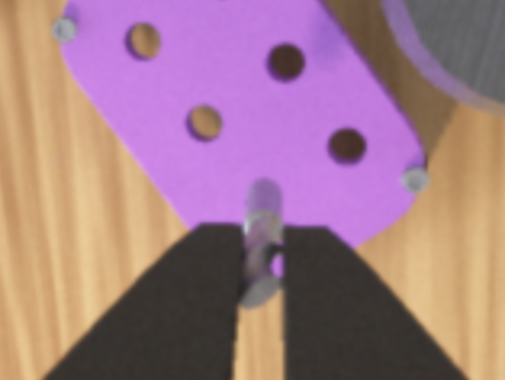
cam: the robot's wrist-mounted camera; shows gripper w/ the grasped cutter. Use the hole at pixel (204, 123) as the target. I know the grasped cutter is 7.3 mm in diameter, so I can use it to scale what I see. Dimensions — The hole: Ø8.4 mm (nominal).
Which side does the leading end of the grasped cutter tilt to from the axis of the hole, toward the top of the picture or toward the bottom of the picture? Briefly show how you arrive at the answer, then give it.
Leading end at (264, 194)
50 mm back along its center line: (262, 264)
If it were straight, that would be at (215, 276)
The difference has a component of 14.9 px toward the top of the picture
At about 5.86 px/mm, that's 14.9 / 5.86 = 2.5 mm
Its tail end leans asin(2.5 / 50) = 3° that way, so its leading end points toward the bottom of the picture
Final answer: down

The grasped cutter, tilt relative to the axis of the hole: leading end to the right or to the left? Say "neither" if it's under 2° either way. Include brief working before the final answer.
Leading end at (264, 194)
50 mm back along its center line: (262, 264)
If it were straight, that would be at (215, 276)
The difference has a component of 45.4 px to the right
At about 6.18 px/mm, that's 45.4 / 6.18 = 7.3 mm
Its tail end leans asin(7.3 / 50) = 8° that way, so its leading end points to the left
Final answer: left

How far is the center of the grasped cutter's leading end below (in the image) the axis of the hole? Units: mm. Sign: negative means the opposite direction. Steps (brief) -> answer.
Leading end at (264, 194), hole at (204, 123)
Gap along the axis ≈ 13.9 mm
Pushed straight in, it lands at (274, 177)
Its miss has a component of 48.9 px toward the bottom of the picture
Scale that way ≈ 4.48 px/mm
Offset = 48.9 / 4.48 = 10.9 mm
Final answer: 10.9

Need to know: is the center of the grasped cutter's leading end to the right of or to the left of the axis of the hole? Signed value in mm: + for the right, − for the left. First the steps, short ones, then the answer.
Leading end at (264, 194), hole at (204, 123)
Gap along the axis ≈ 13.9 mm
Pushed straight in, it lands at (274, 177)
Its miss has a component of 72.1 px to the right
Scale that way ≈ 4.53 px/mm
Offset = 72.1 / 4.53 = 15.9 mm
Final answer: 15.9

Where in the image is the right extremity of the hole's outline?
(222, 124)

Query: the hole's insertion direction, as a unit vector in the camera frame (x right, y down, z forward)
[0.27, -0.33, 0.91]

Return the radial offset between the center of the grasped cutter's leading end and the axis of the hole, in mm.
19.3 mm
